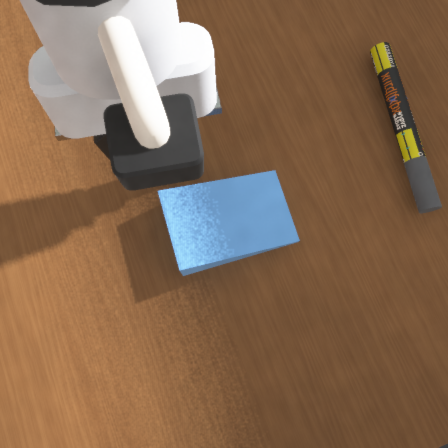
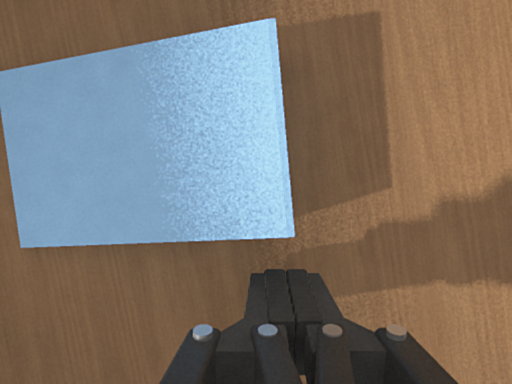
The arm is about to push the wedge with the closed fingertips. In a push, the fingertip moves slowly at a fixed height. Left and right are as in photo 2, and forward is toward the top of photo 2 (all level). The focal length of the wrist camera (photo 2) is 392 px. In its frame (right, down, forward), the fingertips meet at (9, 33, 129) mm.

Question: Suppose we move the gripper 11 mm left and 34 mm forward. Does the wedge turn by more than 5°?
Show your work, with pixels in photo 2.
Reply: The push goes from (284, 292) to (250, 188).
In photo 2, it goes mostly up.
The center of mass is at (176, 144).
The push's line passes right of the center of mass.
Pushing up, right of the center of mass, turns it counterclockwise.
Answer: Yes

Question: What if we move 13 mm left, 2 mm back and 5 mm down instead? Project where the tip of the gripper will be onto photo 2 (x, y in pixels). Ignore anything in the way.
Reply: (244, 292)

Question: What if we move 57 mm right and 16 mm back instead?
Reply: (455, 338)

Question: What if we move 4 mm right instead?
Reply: (295, 292)
